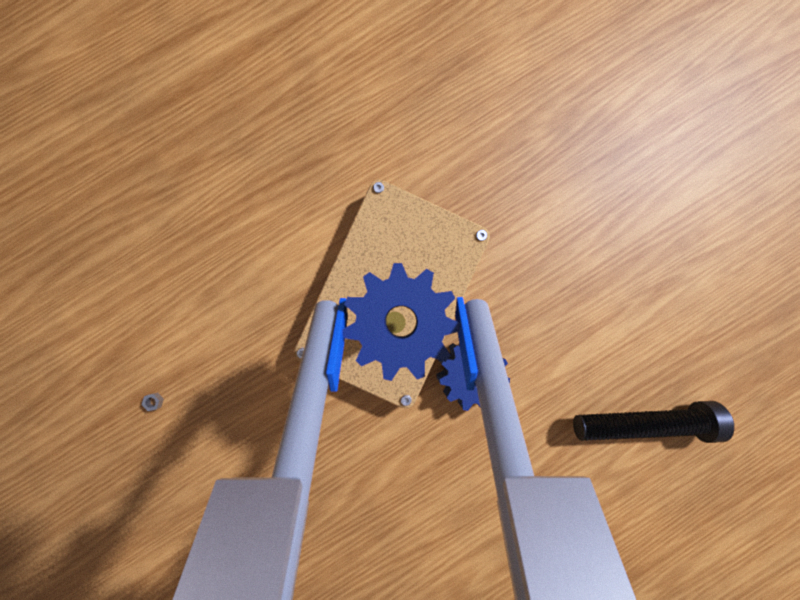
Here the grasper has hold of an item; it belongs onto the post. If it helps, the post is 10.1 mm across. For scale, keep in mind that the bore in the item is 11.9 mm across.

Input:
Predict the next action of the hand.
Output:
Move the item 2.5 mm left and 1.2 mm down in the image. Then push it straight on.
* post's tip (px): (394, 322)
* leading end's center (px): (401, 321)
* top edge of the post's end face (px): (394, 311)
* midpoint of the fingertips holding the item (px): (401, 306)
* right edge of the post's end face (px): (405, 322)
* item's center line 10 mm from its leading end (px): (401, 321)
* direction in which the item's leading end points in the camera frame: [0.00, 0.01, 1.00]
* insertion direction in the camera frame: [-0.02, 0.00, 1.00]
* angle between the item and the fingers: 42°
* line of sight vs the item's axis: 1°
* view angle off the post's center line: 2°
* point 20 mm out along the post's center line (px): (394, 324)
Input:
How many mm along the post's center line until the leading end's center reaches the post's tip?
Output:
Unclear from nearly end-on: roughly 7 to 26 mm. A look from the side would settle it.
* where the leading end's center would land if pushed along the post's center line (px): (400, 319)
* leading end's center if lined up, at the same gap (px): (394, 324)
